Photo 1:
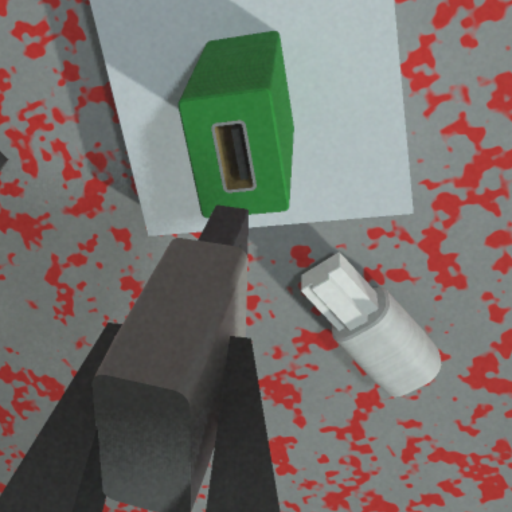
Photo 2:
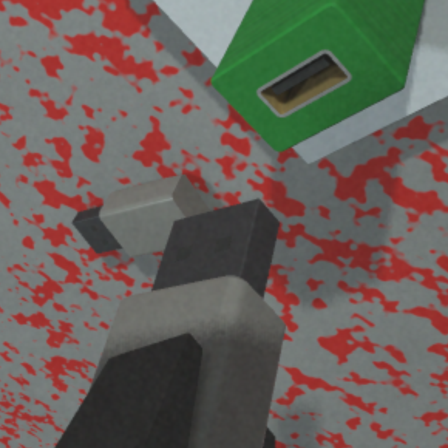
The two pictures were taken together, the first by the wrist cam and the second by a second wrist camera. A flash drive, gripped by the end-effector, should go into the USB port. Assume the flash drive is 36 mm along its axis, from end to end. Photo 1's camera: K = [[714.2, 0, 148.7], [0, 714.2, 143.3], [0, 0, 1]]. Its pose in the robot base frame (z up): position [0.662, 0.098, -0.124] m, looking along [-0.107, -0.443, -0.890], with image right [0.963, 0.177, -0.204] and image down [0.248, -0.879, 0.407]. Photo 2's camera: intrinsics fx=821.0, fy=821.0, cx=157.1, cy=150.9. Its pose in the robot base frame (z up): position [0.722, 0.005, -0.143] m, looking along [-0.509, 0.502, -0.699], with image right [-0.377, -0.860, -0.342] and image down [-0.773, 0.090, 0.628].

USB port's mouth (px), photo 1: (234, 157)
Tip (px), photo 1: (231, 244)
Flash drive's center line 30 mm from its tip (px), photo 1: (162, 404)
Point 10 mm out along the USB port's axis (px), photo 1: (228, 183)
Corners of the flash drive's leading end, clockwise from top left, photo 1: (215, 203), (249, 208), (247, 284), (215, 279)
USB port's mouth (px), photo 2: (302, 84)
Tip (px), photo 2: (225, 220)
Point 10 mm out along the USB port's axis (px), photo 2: (285, 128)
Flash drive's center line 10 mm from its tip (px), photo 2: (205, 294)
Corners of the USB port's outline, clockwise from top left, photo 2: (259, 92), (326, 51), (348, 77), (280, 115)
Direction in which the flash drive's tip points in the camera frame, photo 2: [0.26, -0.72, 0.65]
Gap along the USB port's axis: 30 mm
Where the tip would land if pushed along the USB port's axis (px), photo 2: (287, 73)
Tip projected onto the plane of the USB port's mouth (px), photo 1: (249, 152)

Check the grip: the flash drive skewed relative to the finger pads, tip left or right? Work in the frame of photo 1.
Right

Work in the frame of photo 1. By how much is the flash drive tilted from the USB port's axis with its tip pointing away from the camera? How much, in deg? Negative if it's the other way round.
-2

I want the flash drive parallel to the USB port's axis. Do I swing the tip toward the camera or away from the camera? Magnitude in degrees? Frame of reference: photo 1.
Away, 2 degrees

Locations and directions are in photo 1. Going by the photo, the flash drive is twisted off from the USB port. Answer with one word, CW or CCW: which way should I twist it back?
CCW

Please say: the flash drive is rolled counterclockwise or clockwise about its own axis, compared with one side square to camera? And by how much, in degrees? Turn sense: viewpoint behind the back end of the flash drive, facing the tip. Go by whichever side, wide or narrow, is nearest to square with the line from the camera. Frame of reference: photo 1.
Counterclockwise, 19 degrees

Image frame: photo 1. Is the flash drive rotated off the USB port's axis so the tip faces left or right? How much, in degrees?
Right, 7 degrees

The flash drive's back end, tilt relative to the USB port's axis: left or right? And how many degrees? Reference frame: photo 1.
Left, 7 degrees

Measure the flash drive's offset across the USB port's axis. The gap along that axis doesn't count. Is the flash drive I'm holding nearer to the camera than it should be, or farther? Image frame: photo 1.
It's nearer than it should be.
